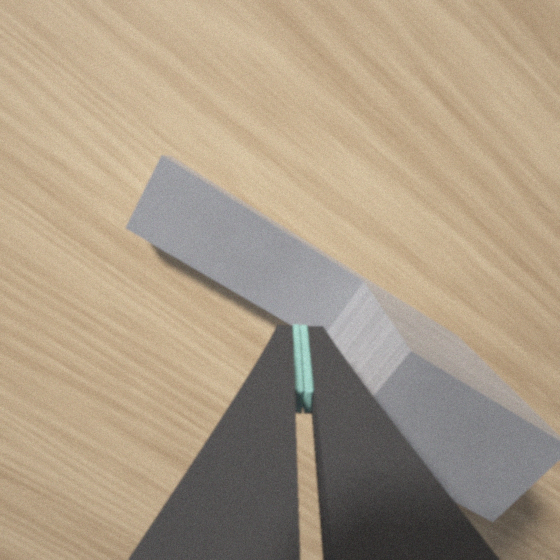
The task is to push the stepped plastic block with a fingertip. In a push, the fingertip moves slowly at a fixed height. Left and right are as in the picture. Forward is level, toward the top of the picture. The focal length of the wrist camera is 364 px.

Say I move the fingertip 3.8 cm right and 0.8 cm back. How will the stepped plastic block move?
It slides, and turns clockwise by about 15° (seen from above).
